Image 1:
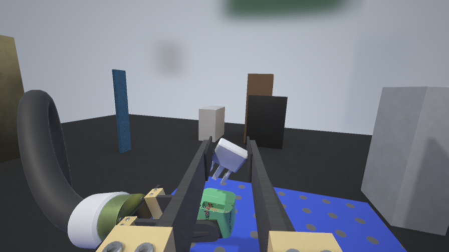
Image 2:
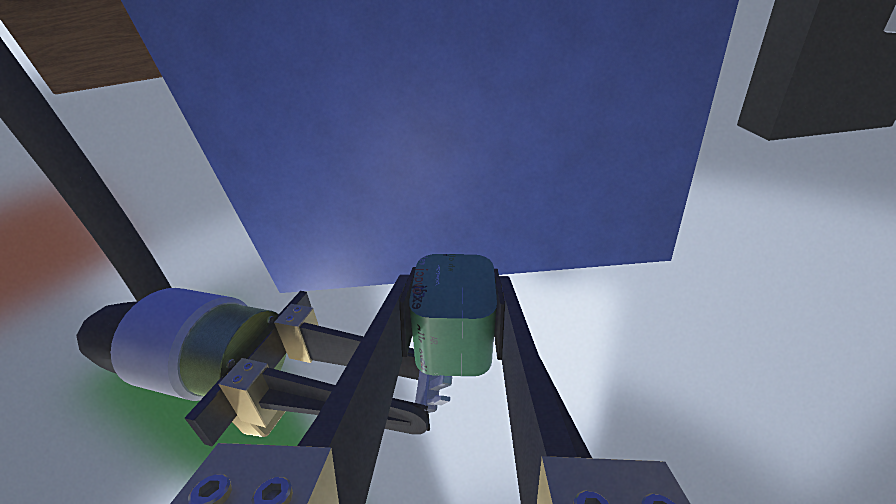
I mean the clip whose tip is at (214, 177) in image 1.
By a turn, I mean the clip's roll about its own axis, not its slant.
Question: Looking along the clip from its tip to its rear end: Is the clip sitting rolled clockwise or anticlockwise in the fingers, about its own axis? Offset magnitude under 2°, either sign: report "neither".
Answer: anticlockwise
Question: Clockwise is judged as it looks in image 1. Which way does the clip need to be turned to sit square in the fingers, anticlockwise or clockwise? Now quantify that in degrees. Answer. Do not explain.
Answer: 17° anticlockwise
